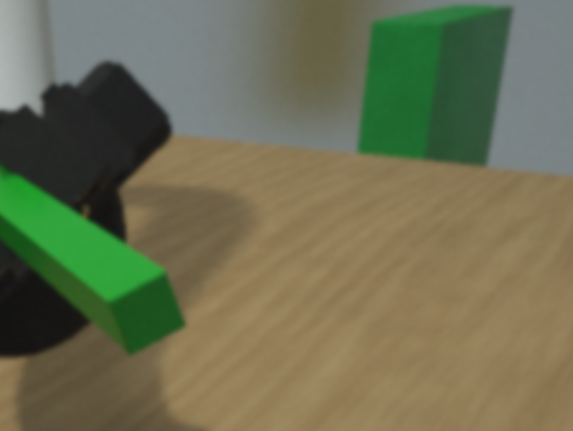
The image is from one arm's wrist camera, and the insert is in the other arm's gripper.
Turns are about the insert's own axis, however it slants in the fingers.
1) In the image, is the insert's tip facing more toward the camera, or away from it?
Toward

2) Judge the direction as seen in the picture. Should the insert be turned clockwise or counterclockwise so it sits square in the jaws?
Counterclockwise

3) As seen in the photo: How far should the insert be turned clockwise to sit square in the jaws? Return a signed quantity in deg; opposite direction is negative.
-18
